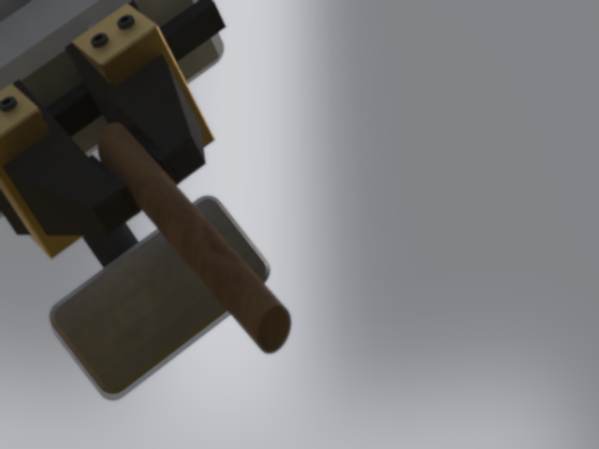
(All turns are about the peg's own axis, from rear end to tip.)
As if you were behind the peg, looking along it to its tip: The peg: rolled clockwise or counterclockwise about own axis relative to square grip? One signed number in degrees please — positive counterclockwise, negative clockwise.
17
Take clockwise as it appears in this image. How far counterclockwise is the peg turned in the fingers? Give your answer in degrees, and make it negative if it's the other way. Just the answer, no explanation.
-17
